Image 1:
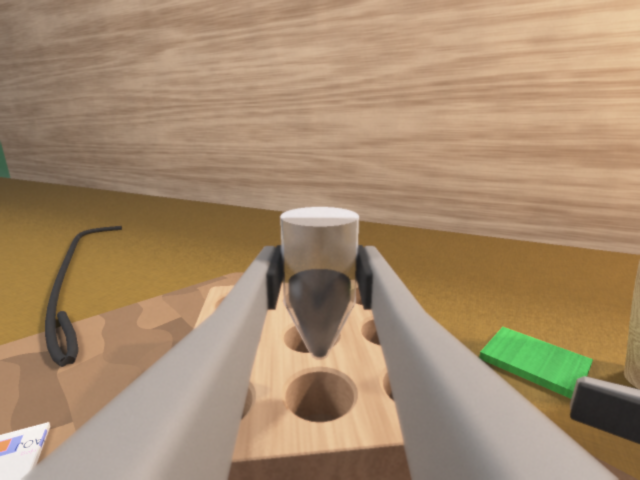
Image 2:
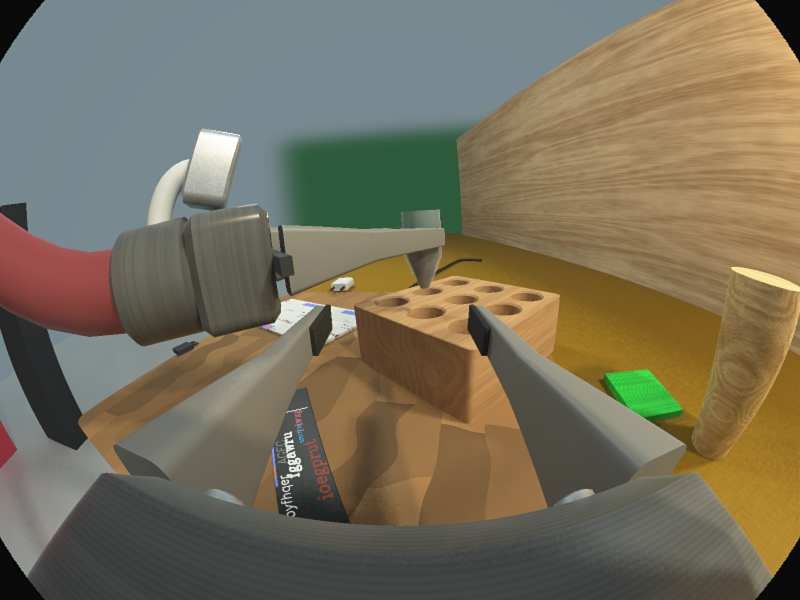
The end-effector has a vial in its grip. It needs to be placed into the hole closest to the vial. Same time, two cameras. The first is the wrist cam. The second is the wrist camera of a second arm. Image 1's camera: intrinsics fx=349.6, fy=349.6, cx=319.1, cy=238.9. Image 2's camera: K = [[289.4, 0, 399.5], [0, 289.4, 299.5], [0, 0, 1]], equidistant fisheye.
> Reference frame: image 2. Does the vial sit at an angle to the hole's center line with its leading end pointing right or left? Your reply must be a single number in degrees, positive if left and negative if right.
0
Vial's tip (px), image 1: (319, 354)
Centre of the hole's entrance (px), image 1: (319, 391)
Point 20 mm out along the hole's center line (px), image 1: (319, 350)
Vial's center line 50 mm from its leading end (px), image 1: (319, 233)
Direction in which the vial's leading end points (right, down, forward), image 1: [0.00, 0.95, 0.31]
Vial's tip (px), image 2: (424, 288)
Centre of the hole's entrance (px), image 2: (425, 311)
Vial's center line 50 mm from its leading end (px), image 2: (420, 219)
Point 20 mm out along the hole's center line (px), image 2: (424, 285)
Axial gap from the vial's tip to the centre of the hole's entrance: 17.6 mm
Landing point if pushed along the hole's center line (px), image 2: (426, 311)
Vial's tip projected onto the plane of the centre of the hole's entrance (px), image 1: (319, 391)
